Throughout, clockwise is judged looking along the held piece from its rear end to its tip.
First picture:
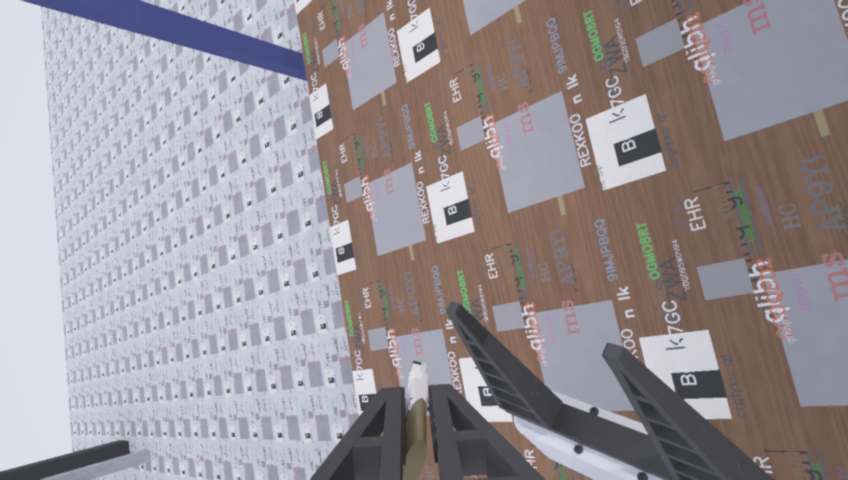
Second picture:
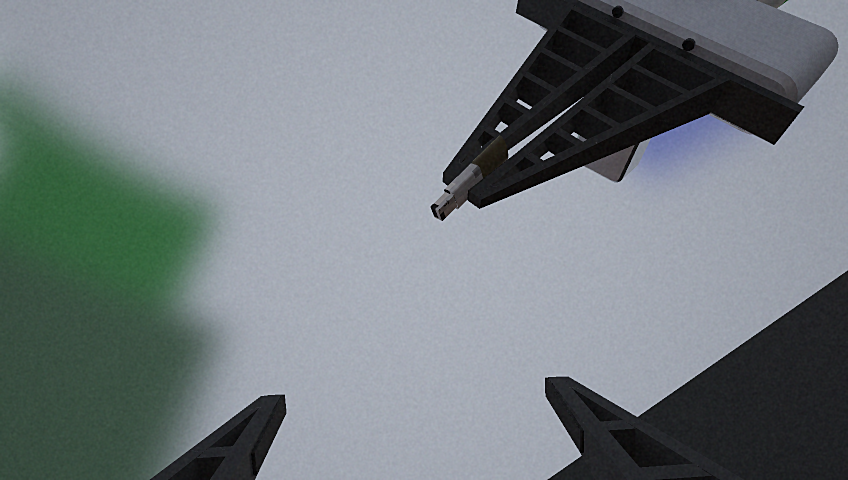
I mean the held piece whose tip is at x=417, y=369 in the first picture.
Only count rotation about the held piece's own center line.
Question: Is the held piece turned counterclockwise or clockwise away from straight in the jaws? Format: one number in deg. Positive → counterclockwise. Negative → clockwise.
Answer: -17
